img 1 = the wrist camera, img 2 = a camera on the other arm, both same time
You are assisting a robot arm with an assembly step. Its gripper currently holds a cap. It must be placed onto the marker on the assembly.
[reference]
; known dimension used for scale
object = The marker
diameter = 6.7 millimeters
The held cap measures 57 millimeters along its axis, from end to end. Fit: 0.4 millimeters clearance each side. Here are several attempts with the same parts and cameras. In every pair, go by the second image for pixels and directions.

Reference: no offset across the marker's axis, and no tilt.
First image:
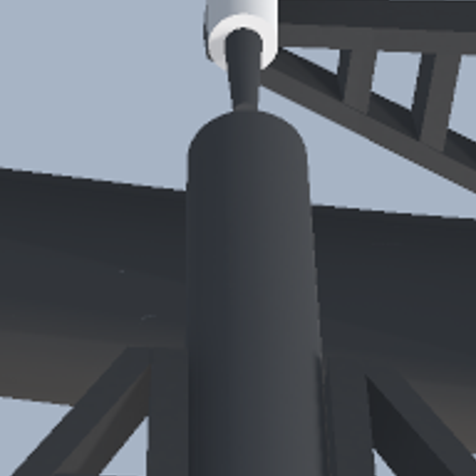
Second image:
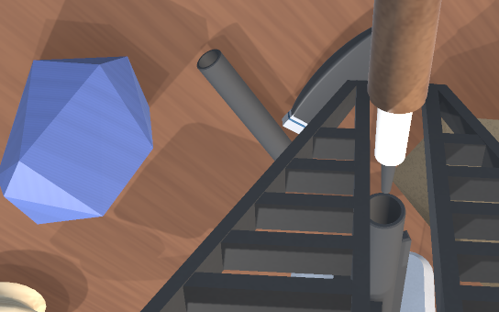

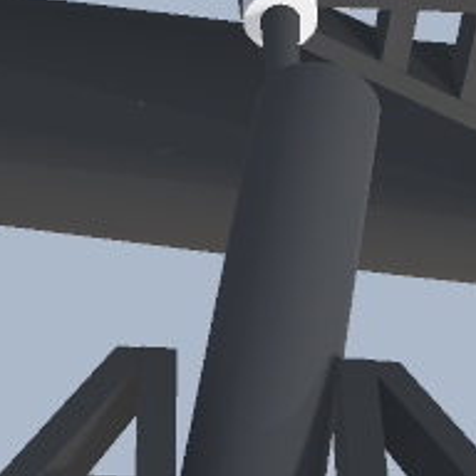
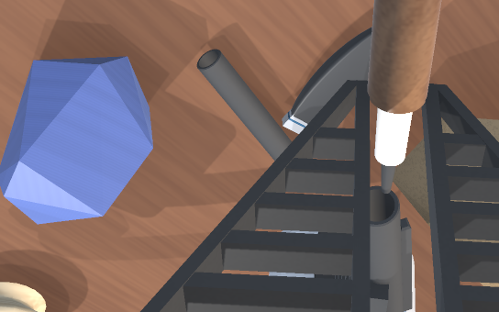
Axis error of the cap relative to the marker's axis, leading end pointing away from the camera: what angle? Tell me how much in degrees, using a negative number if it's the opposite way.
-9
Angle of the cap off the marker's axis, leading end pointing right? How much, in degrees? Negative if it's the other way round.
-5
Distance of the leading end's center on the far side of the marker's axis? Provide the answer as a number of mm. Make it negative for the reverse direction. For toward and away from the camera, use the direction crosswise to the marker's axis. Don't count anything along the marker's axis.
-3
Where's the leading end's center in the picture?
(376, 205)
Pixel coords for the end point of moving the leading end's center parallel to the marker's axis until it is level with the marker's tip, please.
(377, 199)

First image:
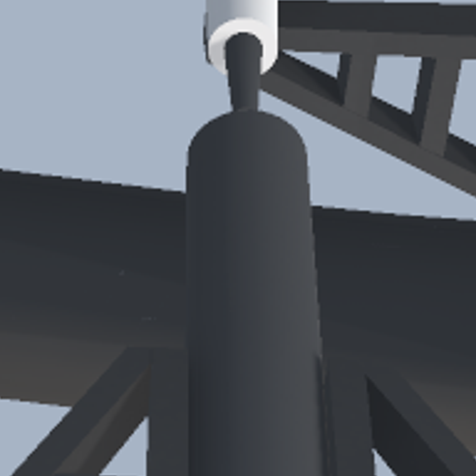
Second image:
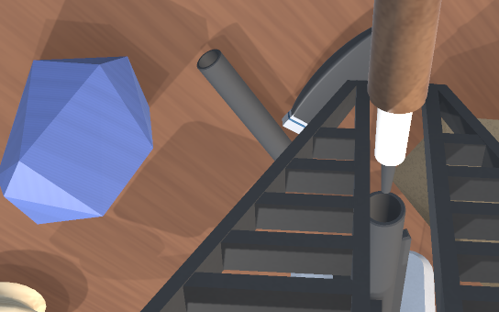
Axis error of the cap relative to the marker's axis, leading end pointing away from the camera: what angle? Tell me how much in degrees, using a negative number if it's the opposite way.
0
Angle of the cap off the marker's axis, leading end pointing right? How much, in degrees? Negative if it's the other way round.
0
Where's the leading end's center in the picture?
(383, 207)
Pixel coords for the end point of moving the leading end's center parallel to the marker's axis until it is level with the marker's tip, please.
(385, 189)

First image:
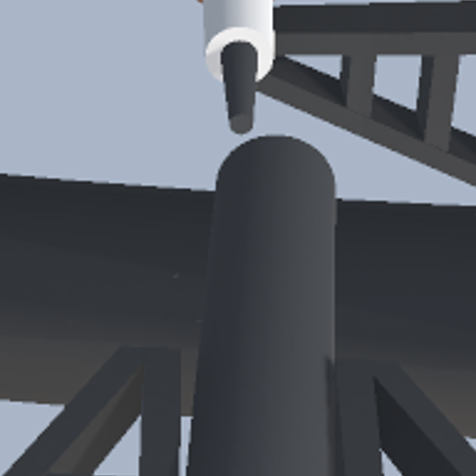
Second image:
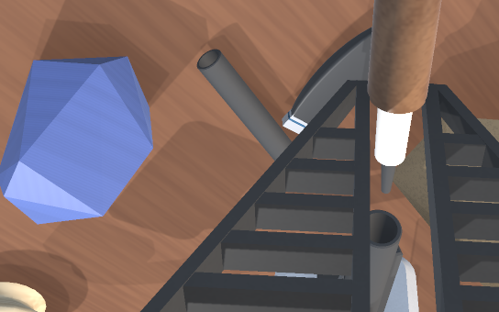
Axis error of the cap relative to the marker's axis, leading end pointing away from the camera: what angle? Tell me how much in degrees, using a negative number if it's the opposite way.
-3
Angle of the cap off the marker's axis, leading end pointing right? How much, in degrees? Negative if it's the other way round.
+5
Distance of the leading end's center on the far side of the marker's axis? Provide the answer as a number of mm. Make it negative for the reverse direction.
-3
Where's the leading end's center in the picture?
(380, 228)
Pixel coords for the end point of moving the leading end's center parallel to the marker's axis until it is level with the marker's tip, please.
(383, 199)
